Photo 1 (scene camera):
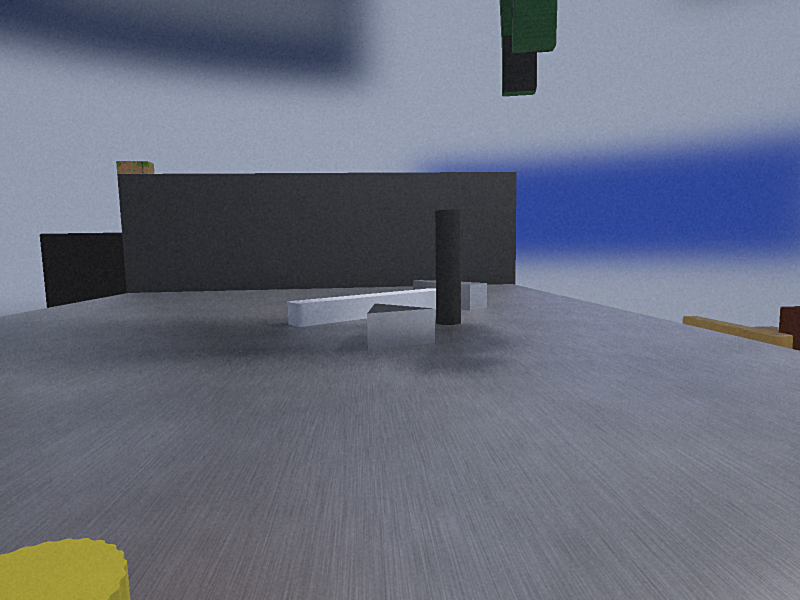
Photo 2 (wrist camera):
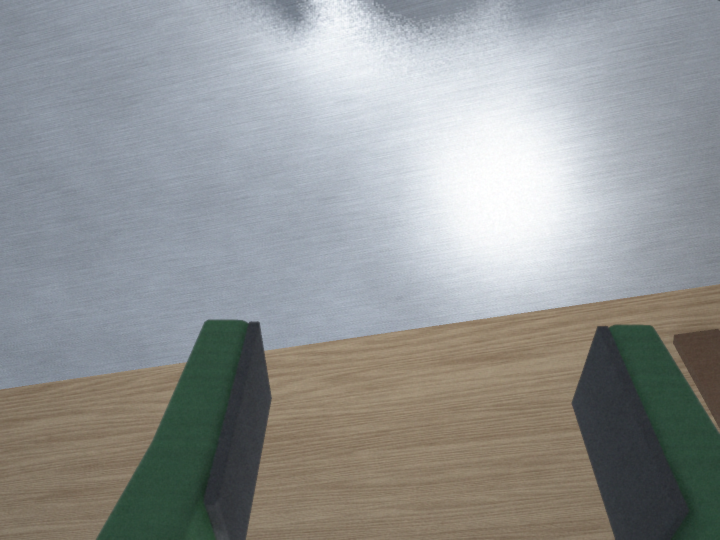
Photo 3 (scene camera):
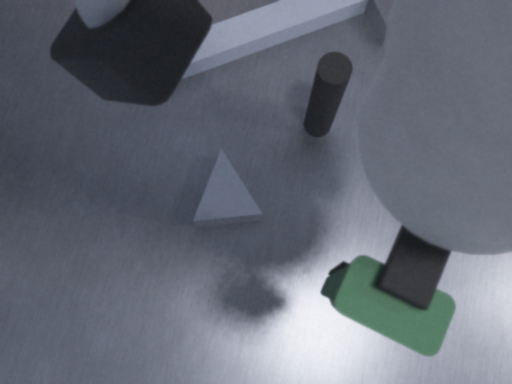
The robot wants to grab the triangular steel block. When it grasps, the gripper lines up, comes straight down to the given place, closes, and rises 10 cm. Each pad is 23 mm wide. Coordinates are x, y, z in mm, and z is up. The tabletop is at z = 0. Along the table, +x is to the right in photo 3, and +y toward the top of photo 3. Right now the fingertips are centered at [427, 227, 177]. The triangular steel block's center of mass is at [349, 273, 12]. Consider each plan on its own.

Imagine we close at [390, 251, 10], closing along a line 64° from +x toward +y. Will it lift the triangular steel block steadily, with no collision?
No.

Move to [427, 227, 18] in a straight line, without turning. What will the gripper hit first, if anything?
Nothing

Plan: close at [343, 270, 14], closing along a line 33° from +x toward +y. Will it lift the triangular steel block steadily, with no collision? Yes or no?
Yes

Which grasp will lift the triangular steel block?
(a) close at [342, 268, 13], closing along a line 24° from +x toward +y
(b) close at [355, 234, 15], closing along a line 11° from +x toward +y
(a)

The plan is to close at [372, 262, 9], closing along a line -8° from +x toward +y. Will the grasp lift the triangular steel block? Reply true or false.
false

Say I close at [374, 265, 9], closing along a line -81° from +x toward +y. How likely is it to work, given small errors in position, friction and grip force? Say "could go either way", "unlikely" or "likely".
could go either way
